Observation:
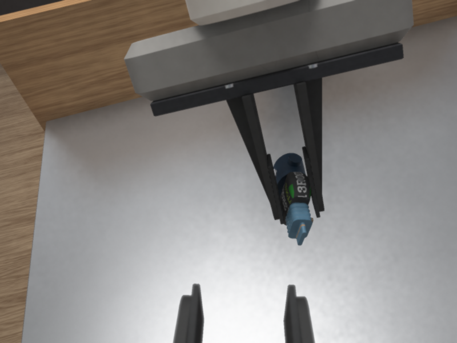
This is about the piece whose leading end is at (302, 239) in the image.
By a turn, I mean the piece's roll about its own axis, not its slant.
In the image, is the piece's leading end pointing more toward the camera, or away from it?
Toward

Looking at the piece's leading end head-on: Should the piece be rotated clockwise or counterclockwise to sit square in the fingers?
Counterclockwise
